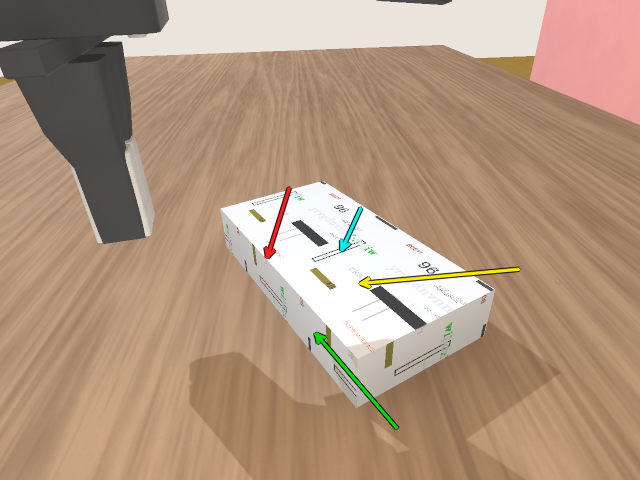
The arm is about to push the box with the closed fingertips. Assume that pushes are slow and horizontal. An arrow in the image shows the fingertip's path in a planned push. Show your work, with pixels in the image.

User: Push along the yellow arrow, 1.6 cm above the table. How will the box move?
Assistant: Center of mass: (335, 263)
Path: (518, 269) to (361, 283)
Looking along the push, its line passes 2.1 cm left of the center of mass.
Pushing on the left turns it clockwise.
Answer: It slides, and turns clockwise by about 30° (seen from above).
